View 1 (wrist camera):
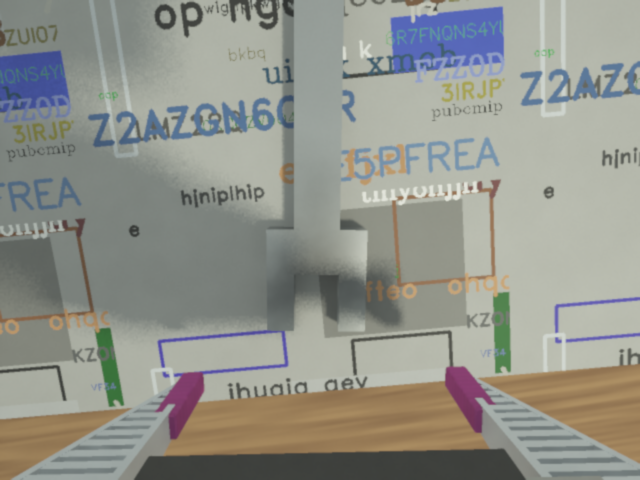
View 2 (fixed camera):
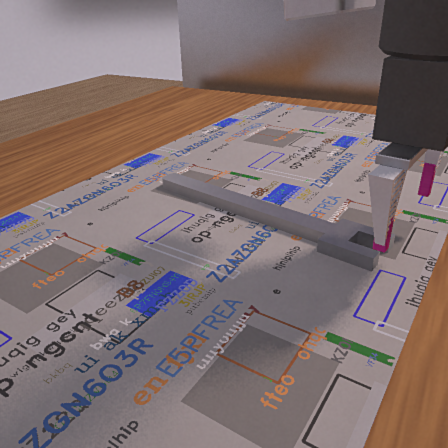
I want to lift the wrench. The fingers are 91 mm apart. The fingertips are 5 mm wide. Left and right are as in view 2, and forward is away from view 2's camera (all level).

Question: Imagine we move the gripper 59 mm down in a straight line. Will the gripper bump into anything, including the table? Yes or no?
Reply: Yes
